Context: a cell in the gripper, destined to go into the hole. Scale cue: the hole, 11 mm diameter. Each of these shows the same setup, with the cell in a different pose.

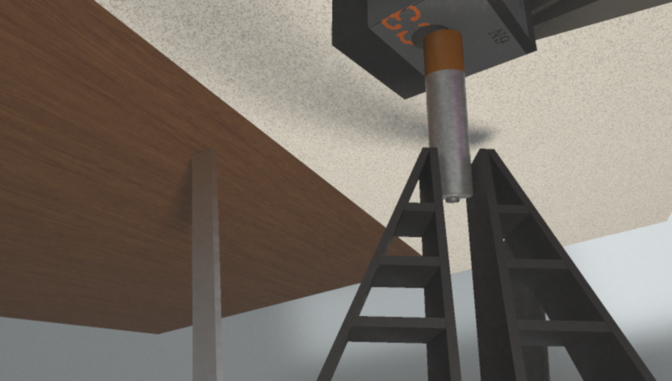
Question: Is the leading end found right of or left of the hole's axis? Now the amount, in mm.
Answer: right, 3 mm

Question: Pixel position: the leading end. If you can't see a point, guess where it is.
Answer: [442, 37]

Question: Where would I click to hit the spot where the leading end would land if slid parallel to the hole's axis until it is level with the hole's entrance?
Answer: [441, 33]

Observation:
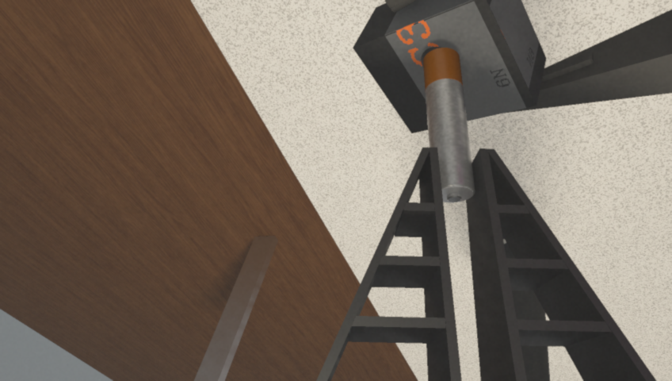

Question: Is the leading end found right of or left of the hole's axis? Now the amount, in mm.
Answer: 0 mm

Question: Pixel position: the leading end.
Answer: [441, 59]

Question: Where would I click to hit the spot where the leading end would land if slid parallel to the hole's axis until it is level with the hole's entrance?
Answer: [443, 53]

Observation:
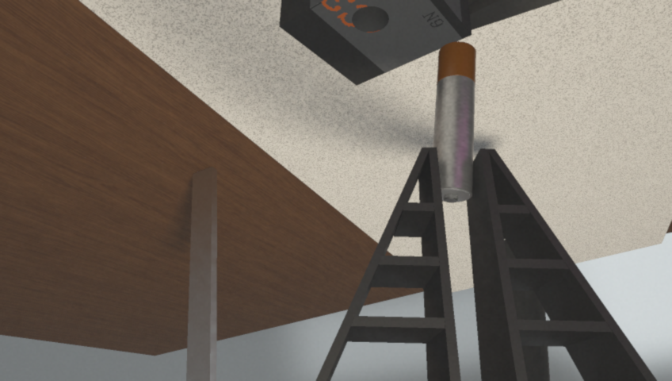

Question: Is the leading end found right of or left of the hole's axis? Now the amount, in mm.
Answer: right, 25 mm

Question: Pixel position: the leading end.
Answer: [457, 52]

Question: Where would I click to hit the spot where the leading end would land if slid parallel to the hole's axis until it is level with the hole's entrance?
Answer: [454, 20]
